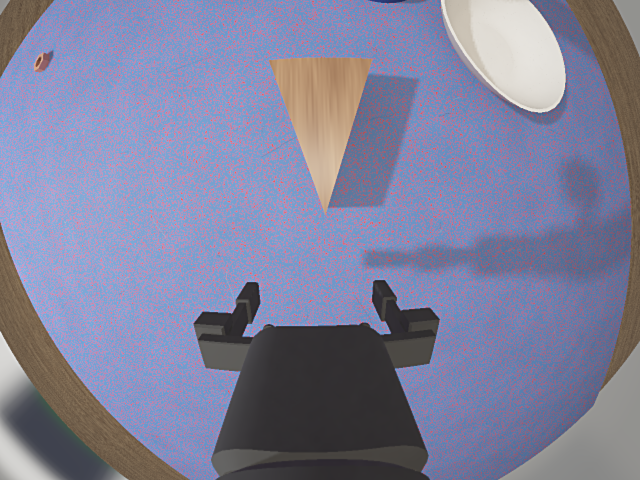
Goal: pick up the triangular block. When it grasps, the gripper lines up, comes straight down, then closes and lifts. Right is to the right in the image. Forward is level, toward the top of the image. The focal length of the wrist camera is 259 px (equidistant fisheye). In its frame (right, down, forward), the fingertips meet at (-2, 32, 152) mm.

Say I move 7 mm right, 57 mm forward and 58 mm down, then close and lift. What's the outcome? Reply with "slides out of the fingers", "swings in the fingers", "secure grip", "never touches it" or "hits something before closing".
secure grip

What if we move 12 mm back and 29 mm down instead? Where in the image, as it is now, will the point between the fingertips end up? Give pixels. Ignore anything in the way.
(315, 291)

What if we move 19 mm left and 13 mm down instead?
(285, 284)
